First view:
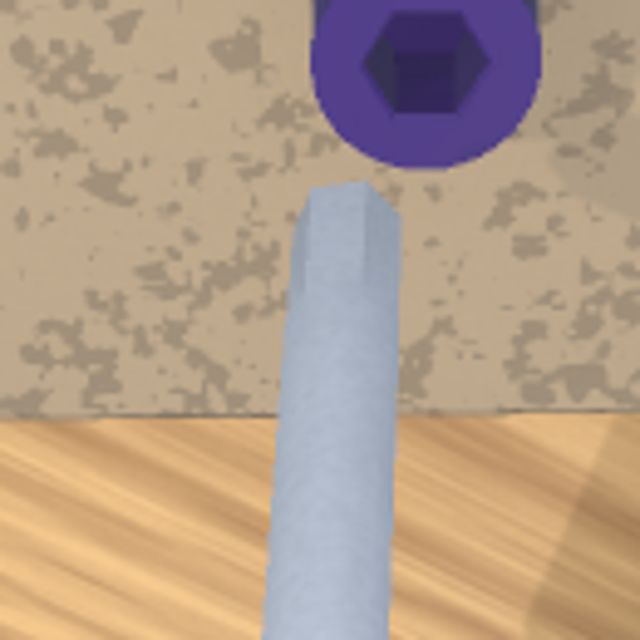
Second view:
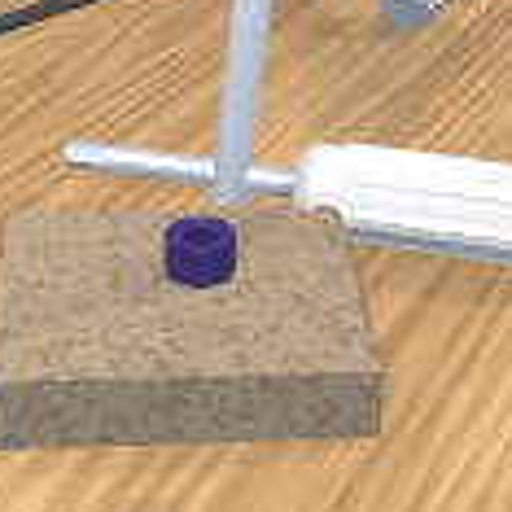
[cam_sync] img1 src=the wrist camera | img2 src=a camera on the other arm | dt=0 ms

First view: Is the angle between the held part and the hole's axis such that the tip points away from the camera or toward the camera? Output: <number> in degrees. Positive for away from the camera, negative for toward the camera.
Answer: -4.4
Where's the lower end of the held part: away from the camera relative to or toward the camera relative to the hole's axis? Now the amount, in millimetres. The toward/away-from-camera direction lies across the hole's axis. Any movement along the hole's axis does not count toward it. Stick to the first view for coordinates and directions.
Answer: Away, 4.4 mm
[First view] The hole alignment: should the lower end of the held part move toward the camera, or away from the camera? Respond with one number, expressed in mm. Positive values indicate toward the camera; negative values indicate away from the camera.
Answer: 4.4
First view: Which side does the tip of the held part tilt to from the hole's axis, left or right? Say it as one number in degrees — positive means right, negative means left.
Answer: 1.4
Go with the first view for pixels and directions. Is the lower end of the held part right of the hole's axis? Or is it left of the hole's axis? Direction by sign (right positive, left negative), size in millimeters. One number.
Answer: -4.6
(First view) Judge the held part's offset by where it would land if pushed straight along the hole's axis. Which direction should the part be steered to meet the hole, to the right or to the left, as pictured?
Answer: It should be steered to the right.
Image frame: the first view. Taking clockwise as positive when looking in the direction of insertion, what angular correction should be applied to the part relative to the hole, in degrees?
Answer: 9.0°
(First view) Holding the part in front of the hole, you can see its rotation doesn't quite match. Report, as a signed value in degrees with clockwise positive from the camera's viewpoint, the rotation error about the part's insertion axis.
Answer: -9.0 degrees
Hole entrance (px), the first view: (426, 65)
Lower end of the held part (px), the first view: (347, 221)
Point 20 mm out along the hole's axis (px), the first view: (429, 250)
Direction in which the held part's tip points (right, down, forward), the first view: [0.04, -0.78, 0.62]
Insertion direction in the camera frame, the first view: [0.02, -0.74, 0.68]
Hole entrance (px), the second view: (200, 233)
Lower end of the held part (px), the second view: (227, 201)
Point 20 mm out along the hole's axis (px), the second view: (203, 139)
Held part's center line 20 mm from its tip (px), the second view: (239, 104)
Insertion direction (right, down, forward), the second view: [-0.05, 0.91, 0.42]
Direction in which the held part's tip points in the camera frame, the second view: [-0.12, 0.89, 0.43]
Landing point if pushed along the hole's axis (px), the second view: (225, 246)
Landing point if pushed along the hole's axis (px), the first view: (349, 135)
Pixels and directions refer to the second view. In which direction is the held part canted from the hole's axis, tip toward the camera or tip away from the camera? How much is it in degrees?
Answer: Away, 1.0°
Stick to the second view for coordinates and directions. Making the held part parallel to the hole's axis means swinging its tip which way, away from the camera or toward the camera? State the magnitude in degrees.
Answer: Toward, 1.0°
